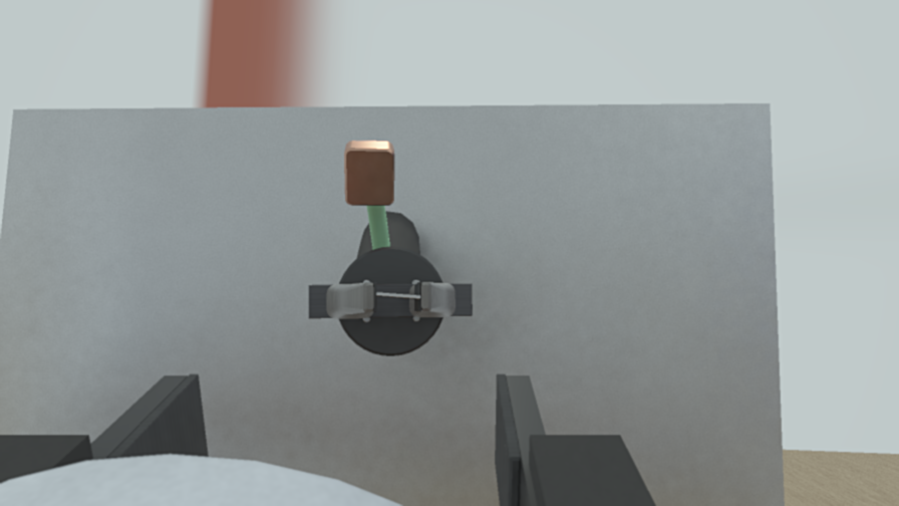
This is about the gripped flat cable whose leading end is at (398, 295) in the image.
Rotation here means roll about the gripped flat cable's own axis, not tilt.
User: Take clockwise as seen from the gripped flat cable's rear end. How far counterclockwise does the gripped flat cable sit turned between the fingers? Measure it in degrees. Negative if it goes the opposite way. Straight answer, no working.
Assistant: 5

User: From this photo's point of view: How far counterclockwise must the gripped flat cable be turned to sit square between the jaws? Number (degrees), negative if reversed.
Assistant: 5

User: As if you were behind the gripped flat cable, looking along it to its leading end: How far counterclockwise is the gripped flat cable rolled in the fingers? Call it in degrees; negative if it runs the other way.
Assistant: 5
